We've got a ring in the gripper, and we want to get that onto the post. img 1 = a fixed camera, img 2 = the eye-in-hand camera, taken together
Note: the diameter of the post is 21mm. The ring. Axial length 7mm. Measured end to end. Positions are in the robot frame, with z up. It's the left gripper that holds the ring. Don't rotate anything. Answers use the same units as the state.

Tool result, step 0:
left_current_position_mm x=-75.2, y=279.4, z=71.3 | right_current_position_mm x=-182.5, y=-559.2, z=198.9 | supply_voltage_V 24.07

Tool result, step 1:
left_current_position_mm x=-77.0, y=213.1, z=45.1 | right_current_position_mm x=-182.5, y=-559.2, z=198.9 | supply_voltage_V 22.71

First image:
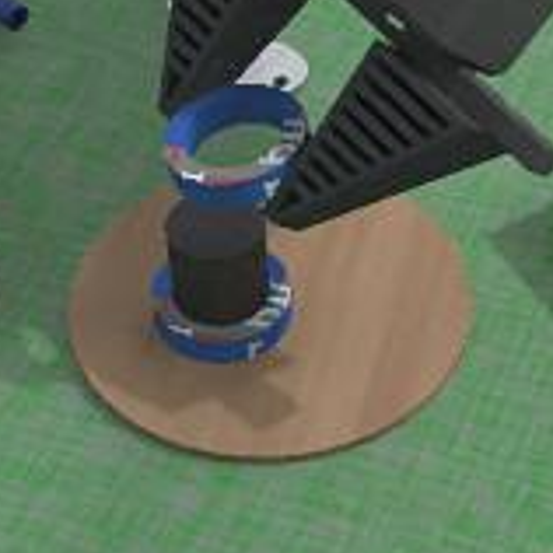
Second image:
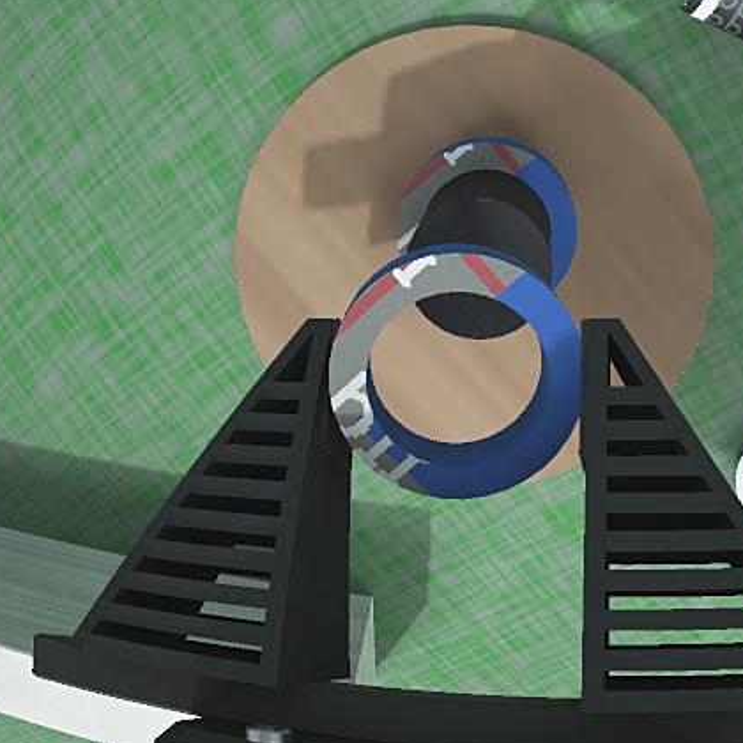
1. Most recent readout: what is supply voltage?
22.71 V
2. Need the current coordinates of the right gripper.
x=-182.5, y=-559.2, z=198.9
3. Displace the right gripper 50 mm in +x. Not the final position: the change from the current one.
x=50.0, y=0.0, z=0.0
